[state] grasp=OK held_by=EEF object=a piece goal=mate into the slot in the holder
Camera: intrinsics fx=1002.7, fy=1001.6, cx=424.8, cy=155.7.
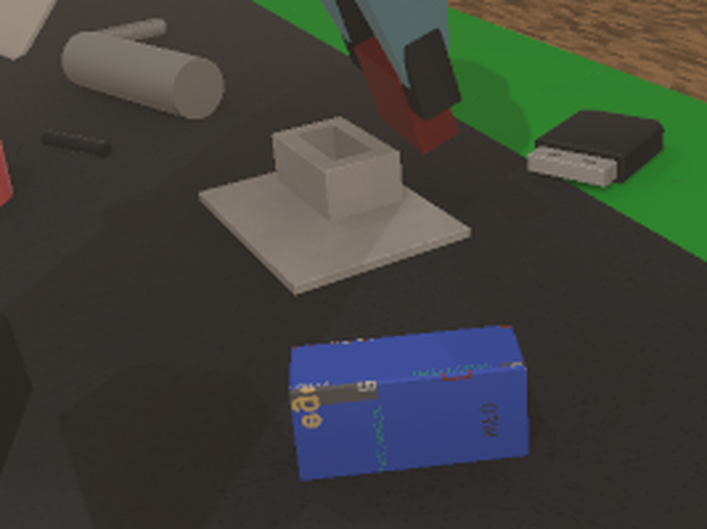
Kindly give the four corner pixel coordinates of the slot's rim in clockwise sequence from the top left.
[295, 134], [333, 125], [373, 150], [334, 160]
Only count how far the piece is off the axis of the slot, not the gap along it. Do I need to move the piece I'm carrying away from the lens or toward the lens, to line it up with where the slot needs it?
I need to move it away from the lens.
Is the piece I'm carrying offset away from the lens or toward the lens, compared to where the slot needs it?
It's offset toward the lens.
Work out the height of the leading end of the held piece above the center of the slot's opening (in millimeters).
7.5
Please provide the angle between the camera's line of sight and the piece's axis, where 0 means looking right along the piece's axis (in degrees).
54
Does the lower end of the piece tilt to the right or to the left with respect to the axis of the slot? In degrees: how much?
13° right
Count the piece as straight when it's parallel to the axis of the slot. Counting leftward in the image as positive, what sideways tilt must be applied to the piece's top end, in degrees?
-13°
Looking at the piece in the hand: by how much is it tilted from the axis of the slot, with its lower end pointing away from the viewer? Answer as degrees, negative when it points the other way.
15
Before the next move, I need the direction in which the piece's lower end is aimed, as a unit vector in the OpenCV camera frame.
[0.27, 0.75, 0.61]
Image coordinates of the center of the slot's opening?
[333, 142]
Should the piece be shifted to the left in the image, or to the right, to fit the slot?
It should be shifted to the left.
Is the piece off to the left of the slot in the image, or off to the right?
It's off to the right.
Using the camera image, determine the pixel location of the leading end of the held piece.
[418, 126]
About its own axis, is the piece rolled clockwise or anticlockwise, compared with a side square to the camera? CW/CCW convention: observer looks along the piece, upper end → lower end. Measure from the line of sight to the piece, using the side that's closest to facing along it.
Anticlockwise
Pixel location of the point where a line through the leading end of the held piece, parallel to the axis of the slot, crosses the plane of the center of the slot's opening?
[420, 148]
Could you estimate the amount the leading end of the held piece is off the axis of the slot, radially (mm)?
29.9
